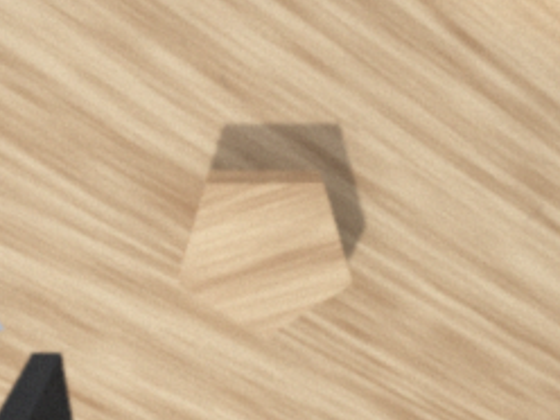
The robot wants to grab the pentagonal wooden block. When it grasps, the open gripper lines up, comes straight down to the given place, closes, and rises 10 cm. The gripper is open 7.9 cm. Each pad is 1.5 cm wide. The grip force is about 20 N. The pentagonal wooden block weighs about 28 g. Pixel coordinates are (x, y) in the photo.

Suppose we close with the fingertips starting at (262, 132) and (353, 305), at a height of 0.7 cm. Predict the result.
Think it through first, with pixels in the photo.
Way in: clear.
The fingers overlap it by 0.9 cm from their tips.
Width at the pads: 5.1 cm
Once gripped, the pads press on it about 20° from head-on.
Weight: about 28 g
Center of mass: (263, 248), 2.1 cm horizontally from the middle of where it's gripped
The pads can hold that.
Answer: It's held firmly, and lifts cleanly.
